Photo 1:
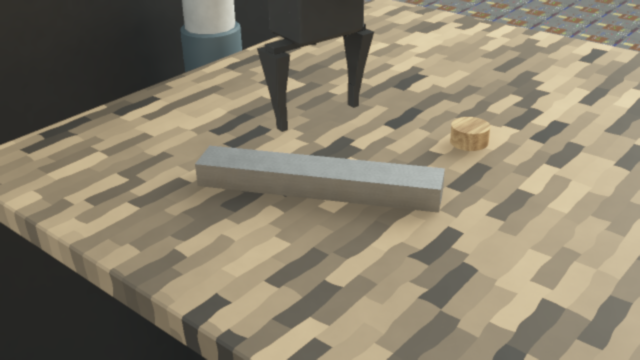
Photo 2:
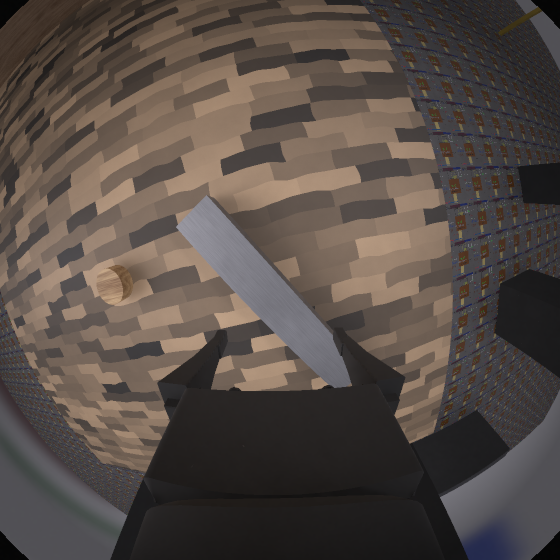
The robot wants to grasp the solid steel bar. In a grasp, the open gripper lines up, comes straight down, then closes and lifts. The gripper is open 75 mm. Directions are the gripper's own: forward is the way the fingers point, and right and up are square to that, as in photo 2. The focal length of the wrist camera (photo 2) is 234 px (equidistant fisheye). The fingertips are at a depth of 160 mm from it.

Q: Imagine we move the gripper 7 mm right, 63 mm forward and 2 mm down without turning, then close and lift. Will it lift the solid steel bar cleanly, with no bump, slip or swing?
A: No.

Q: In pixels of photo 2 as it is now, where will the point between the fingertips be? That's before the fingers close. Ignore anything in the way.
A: (286, 306)

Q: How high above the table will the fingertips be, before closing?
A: 15 mm

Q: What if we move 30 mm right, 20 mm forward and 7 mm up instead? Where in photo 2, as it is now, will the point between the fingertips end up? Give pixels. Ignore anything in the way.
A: (318, 313)

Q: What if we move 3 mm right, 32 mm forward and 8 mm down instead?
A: (283, 326)

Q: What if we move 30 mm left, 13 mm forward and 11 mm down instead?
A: (242, 340)

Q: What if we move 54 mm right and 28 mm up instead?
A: (358, 296)

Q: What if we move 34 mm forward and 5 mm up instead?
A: (279, 311)

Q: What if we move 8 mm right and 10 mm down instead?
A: (291, 347)

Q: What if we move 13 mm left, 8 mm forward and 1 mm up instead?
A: (262, 329)

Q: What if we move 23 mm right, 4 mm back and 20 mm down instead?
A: (312, 361)
